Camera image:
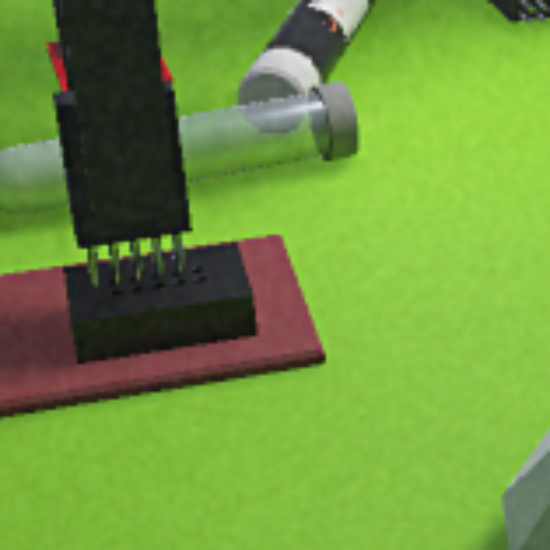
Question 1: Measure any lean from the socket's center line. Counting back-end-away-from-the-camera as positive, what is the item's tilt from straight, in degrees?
8 degrees
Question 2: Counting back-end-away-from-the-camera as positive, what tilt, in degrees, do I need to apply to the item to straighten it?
-8 degrees
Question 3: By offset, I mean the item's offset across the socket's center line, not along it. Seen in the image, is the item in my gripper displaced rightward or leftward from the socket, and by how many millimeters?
Leftward, 2.8 mm
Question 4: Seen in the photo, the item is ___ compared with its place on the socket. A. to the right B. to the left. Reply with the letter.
B
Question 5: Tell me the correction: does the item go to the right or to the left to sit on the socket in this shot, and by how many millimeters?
To the right, 2.8 millimeters
